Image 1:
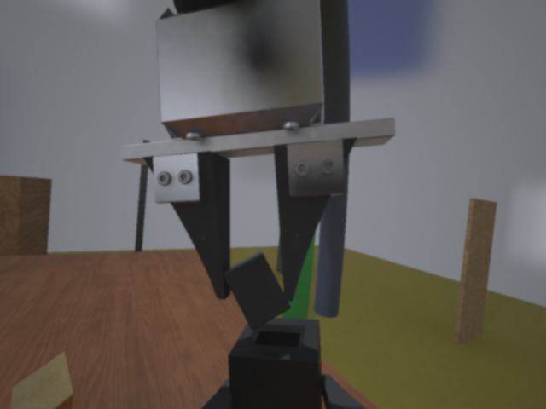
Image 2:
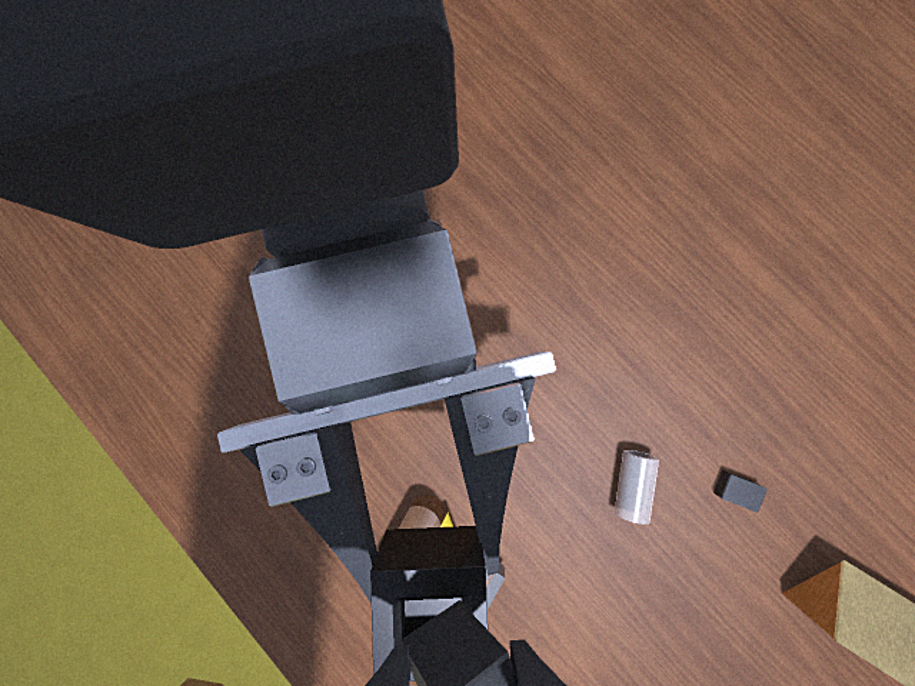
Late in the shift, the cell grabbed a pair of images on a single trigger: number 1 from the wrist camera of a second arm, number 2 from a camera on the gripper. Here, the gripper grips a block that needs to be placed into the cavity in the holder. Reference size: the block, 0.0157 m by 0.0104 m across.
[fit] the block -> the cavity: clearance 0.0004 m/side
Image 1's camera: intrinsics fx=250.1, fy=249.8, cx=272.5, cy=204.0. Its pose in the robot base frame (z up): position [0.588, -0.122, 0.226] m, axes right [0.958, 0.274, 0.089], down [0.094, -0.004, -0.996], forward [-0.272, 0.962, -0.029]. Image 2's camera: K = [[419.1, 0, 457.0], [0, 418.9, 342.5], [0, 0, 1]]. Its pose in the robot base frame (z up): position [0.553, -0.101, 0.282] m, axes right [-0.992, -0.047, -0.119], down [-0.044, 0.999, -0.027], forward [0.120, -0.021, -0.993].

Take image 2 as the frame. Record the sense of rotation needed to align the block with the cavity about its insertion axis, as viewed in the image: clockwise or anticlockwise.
clockwise
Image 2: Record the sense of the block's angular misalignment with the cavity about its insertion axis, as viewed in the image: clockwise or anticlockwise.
anticlockwise
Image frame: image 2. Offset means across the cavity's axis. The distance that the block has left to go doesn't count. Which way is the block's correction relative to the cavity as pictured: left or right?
Left
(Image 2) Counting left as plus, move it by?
1.2 mm
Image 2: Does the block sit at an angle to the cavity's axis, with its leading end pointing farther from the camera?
yes
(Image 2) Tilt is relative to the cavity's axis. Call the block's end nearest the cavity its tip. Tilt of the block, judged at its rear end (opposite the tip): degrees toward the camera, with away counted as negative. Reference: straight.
3°
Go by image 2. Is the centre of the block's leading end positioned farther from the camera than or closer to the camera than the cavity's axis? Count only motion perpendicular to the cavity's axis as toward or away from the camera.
closer
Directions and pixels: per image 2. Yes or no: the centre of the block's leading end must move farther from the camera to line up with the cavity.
yes
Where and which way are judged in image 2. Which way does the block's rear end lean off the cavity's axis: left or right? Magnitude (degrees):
25° right
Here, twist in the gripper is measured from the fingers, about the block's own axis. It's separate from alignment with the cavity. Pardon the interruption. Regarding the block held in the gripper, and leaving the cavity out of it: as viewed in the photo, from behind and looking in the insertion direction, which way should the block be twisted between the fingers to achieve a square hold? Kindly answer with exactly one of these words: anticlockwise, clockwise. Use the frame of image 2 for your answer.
clockwise
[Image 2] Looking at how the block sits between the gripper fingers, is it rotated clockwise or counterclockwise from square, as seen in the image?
Counterclockwise
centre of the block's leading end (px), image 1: [271, 314]
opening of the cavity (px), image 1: [277, 334]
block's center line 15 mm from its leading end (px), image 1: [252, 278]
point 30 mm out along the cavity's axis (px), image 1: [273, 255]
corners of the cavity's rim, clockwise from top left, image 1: [259, 326], [300, 328], [297, 344], [252, 341]
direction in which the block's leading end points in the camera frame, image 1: [0.47, 0.88, -0.06]
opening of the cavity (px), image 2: [432, 625]
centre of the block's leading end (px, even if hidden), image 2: [436, 637]
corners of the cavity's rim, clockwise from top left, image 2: [399, 605], [464, 602], [465, 646], [401, 649]
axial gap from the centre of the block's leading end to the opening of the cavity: 8.5 mm
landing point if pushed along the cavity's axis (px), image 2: [437, 615]
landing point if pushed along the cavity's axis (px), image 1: [272, 337]
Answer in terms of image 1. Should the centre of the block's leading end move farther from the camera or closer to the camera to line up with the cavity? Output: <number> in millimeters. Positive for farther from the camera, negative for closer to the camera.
2.2
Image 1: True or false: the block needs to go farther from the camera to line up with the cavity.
True
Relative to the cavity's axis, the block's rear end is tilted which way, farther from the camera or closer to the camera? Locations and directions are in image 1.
farther
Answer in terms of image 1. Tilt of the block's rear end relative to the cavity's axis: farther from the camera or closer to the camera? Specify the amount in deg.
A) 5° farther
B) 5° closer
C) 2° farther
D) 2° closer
A
